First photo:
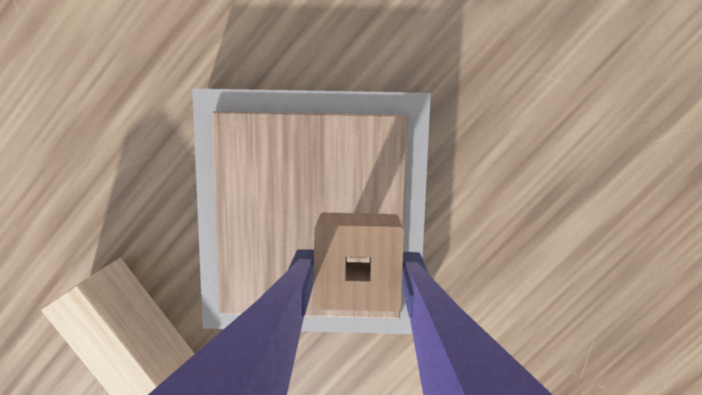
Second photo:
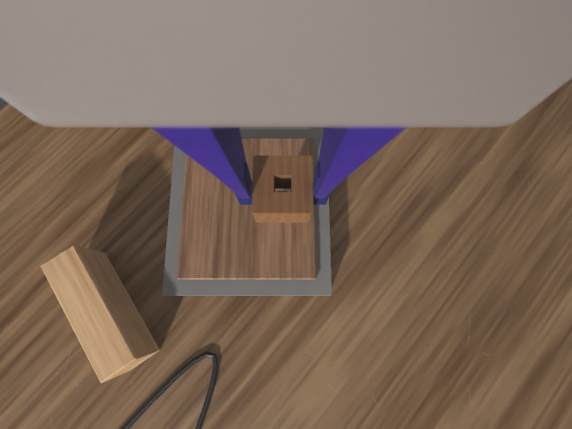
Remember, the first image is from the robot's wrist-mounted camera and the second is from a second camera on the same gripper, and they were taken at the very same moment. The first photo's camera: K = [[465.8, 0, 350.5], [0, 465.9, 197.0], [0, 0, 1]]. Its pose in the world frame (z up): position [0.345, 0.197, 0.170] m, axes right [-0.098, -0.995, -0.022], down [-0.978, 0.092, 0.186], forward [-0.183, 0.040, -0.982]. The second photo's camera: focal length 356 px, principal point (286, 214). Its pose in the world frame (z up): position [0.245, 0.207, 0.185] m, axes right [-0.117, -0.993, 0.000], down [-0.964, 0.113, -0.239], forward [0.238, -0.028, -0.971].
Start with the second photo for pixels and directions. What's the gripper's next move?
It's lined up and straight, so slide it straight on.
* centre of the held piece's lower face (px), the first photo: (358, 251)
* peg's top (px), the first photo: (358, 249)
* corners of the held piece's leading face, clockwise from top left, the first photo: (319, 212), (399, 213), (396, 289), (319, 287)
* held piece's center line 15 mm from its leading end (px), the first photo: (358, 264)
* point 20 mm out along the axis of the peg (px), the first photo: (357, 268)
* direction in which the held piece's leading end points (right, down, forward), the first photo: [0.02, -0.18, 0.98]
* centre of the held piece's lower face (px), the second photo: (282, 196)
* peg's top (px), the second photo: (282, 196)
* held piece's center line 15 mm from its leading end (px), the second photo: (282, 186)
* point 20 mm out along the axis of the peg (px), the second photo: (282, 183)
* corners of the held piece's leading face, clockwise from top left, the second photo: (256, 170), (309, 170), (310, 222), (255, 222)
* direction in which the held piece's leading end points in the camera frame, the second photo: [0.00, 0.25, 0.97]
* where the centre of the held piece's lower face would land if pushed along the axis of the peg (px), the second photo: (282, 196)
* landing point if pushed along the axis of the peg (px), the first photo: (358, 249)
